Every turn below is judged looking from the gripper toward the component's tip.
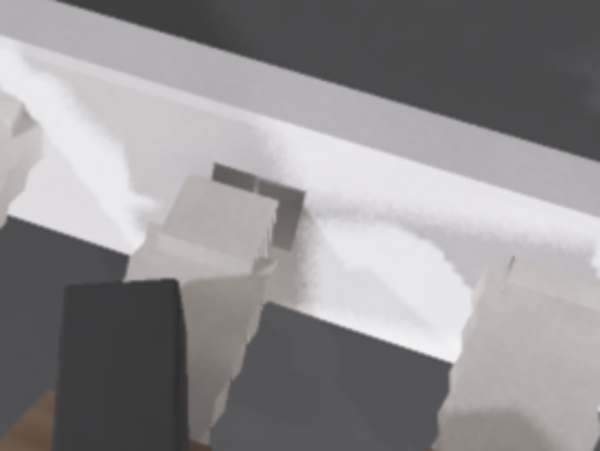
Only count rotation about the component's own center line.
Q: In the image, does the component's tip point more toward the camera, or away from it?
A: Away
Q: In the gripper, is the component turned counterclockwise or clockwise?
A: Clockwise
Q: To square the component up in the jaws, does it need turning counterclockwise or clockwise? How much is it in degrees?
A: Counterclockwise, 8 deg
